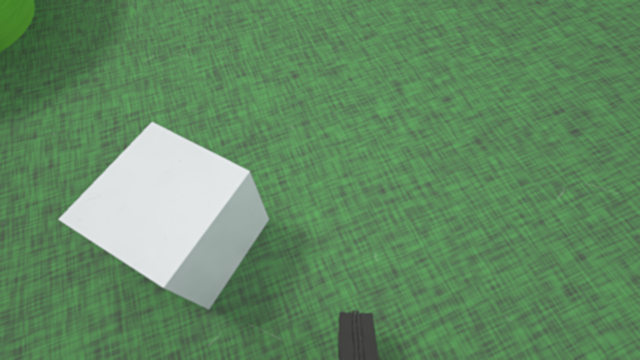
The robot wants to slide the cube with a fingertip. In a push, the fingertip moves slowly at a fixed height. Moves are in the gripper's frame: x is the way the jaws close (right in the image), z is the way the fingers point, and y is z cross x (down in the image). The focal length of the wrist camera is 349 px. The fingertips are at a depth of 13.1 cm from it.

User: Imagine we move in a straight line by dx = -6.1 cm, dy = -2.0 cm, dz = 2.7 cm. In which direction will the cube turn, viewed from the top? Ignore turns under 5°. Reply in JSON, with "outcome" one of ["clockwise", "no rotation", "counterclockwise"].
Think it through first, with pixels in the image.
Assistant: The push goes from [354, 324] to [209, 235].
In the image, it goes mostly left.
The center of mass is at [181, 219]. Projected to the push's height, it's at [186, 224].
The push's line passes through the center of mass.
Pushing left, through the center of mass, slides it with almost no turn.
Answer: {"outcome": "no rotation"}

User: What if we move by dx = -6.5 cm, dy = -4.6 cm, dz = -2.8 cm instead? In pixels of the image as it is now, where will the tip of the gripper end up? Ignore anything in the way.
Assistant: [113, 270]

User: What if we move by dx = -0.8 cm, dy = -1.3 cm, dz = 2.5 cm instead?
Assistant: [335, 254]
